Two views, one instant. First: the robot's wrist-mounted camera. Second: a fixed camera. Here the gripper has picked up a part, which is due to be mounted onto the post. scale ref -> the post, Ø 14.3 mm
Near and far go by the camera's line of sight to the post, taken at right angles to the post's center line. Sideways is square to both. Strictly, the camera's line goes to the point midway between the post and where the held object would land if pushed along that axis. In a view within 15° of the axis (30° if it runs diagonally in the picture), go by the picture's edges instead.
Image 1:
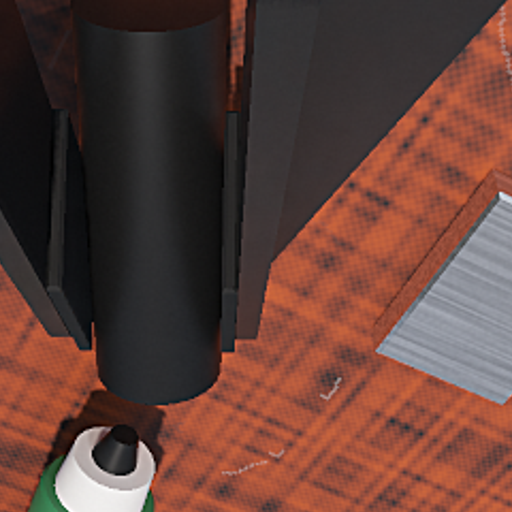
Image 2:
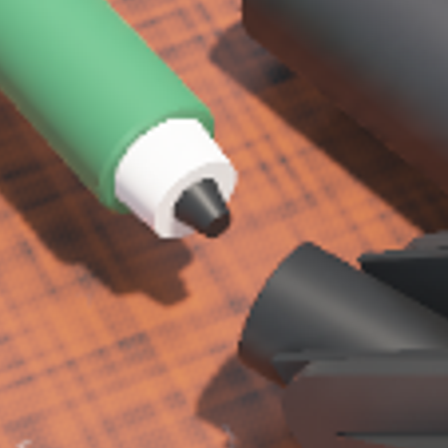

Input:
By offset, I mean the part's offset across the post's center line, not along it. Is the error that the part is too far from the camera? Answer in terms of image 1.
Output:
Yes
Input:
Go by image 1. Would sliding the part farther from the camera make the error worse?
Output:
Yes
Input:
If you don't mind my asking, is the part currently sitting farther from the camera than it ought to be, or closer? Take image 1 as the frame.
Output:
farther
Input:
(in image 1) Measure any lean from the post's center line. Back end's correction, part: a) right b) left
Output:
a
